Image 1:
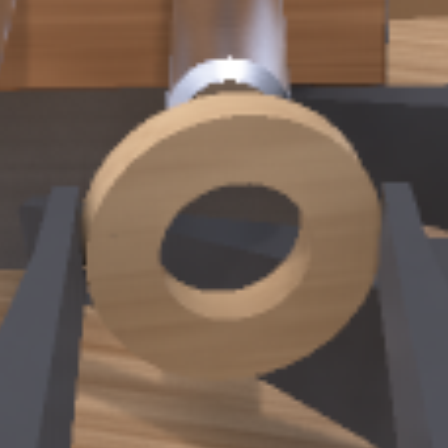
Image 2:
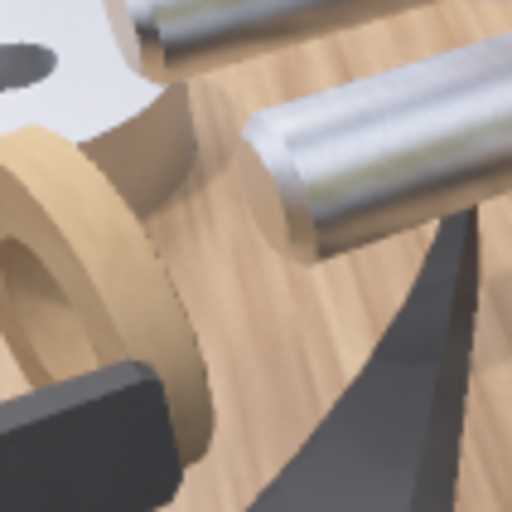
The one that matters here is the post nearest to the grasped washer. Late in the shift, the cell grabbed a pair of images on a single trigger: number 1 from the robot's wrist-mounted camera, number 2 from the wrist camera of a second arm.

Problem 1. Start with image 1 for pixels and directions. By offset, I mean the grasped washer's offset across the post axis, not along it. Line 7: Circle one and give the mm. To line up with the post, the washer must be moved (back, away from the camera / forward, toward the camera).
Forward, toward the camera, 4.7 mm
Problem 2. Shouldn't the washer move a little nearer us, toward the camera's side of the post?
Yes
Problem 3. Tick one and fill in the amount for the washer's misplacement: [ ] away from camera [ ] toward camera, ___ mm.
Away from camera, 4.7 mm
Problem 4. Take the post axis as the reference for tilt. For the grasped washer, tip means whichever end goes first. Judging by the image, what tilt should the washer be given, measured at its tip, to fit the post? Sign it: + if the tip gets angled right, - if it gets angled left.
10°
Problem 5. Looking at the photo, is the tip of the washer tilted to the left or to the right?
To the left.
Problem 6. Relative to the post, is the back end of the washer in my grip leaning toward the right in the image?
Yes
